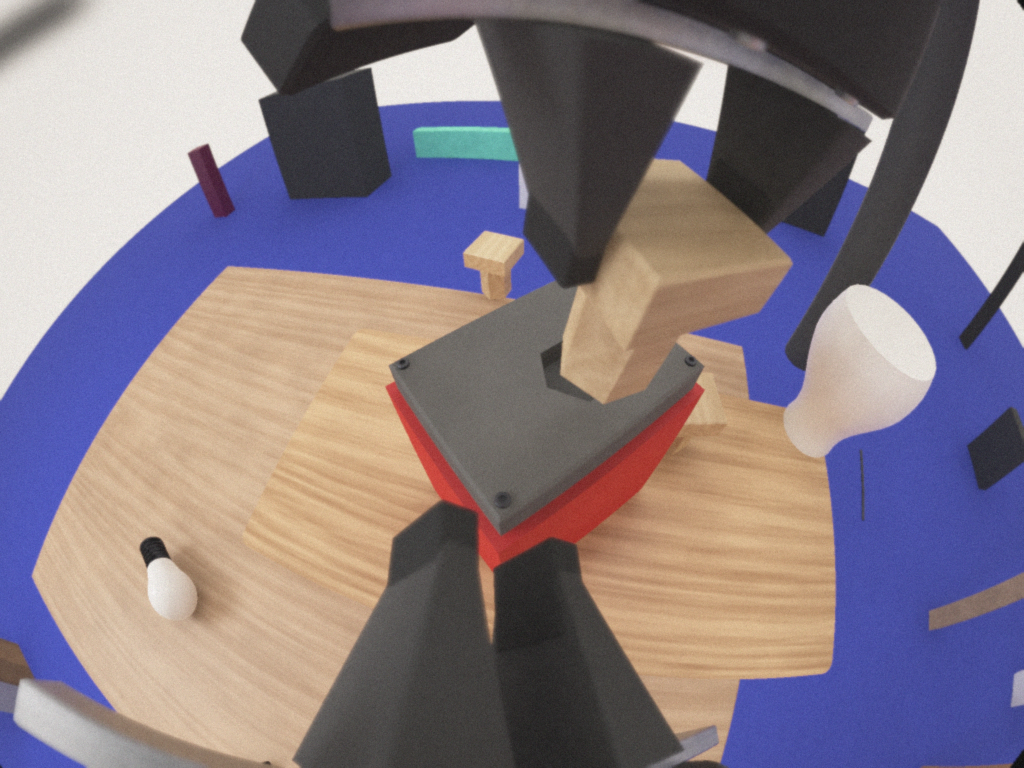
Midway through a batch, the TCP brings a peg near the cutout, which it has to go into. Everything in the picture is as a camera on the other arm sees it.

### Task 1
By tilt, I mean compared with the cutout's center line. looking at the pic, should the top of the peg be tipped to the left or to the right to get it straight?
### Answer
left
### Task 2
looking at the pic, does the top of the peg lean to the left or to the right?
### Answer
right
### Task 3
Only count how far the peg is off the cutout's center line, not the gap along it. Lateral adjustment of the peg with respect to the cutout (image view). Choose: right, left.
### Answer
Left
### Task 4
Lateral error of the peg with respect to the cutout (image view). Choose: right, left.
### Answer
Right
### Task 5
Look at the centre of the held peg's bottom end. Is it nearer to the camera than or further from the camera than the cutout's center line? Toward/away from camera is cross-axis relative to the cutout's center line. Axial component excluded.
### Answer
nearer
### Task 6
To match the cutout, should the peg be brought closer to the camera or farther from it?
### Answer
Farther
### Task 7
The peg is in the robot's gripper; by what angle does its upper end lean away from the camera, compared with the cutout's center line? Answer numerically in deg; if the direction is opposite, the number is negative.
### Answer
-1
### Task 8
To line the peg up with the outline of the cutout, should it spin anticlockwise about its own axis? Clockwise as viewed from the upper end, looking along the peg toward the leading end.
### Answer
yes
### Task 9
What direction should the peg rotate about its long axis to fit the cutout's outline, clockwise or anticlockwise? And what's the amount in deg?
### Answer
14 degrees anticlockwise
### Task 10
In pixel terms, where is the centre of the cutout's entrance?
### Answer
(580, 366)
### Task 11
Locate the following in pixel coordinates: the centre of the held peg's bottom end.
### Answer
(602, 364)
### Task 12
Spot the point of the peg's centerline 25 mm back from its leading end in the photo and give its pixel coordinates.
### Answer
(627, 310)
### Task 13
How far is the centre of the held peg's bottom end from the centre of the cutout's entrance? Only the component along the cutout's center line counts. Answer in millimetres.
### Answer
32 mm
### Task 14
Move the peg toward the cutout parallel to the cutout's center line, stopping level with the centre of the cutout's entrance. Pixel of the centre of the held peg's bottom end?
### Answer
(589, 417)
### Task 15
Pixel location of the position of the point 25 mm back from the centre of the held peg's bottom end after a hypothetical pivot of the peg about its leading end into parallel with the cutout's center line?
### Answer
(616, 305)
